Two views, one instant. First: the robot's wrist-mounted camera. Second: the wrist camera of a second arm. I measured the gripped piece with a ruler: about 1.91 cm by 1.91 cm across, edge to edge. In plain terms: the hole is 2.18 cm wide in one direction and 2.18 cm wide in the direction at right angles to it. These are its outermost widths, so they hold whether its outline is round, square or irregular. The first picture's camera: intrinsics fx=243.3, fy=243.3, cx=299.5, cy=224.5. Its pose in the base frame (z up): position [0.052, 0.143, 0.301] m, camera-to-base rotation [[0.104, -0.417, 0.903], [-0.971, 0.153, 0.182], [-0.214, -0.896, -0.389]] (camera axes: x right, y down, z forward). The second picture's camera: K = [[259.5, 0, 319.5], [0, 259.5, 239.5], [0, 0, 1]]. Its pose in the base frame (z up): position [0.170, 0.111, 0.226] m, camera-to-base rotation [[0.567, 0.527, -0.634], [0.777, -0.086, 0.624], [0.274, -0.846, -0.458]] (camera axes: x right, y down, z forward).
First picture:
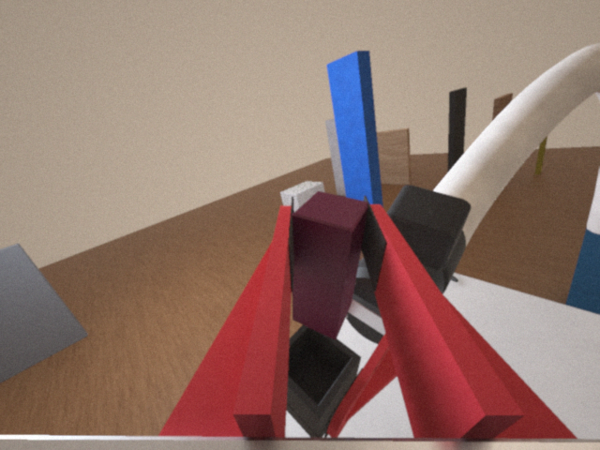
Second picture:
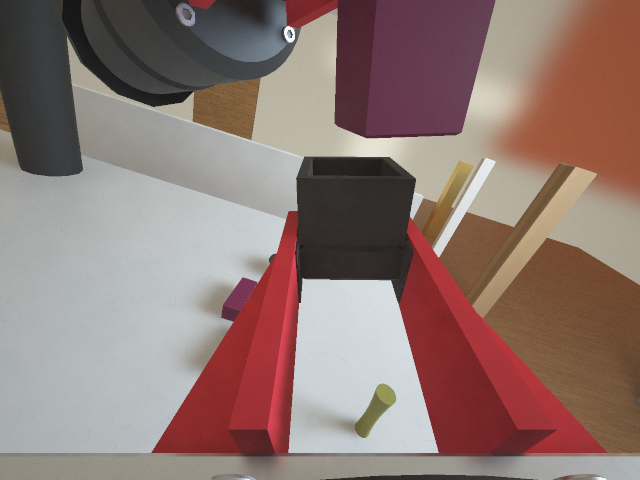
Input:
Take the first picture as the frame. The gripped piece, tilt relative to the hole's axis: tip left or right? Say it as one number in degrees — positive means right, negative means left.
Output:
-1

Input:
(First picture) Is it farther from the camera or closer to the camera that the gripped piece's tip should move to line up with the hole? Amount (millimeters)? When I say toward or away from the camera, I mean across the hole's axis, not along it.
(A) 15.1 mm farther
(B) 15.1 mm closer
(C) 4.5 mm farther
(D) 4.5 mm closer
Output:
B

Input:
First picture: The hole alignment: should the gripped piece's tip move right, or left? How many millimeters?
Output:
2.8 mm left

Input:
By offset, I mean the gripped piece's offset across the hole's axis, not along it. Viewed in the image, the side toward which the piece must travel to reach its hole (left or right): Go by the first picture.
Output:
Left

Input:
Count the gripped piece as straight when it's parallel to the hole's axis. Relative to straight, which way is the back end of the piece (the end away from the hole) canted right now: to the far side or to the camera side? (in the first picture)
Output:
Far side

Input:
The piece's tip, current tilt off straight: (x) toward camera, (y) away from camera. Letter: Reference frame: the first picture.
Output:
x

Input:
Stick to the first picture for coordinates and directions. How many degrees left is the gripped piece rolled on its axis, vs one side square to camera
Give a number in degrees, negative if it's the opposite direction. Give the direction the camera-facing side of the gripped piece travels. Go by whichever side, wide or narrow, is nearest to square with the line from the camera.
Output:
19

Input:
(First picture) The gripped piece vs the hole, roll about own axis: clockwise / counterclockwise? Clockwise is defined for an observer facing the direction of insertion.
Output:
Counterclockwise

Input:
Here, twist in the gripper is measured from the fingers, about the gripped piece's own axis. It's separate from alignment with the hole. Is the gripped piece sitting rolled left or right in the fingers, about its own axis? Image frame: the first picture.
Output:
Left

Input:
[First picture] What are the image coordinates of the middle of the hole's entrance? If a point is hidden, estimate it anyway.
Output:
(313, 360)

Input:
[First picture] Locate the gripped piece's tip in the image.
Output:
(322, 312)

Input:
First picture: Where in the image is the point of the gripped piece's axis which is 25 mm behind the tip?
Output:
(326, 269)

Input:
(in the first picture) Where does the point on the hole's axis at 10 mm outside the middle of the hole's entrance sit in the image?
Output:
(314, 346)

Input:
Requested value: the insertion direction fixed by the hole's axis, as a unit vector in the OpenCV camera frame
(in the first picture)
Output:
[0.02, 0.82, 0.57]

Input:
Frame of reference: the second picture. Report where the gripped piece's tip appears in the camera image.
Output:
(390, 130)

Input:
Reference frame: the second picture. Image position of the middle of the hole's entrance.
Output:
(350, 165)

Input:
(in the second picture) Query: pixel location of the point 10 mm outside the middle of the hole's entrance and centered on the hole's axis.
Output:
(352, 126)

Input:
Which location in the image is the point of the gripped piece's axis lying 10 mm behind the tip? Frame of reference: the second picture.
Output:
(397, 74)

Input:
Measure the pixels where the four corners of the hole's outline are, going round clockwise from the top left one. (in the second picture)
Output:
(312, 158), (382, 158), (400, 175), (309, 175)

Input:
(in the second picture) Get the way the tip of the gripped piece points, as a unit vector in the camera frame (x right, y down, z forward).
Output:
[0.00, 0.87, 0.50]

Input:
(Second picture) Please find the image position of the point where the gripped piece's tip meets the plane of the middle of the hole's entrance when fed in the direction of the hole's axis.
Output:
(384, 178)

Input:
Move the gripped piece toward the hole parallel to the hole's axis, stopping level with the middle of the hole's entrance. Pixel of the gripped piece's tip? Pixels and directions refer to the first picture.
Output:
(321, 326)

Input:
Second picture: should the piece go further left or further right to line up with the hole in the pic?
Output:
further left
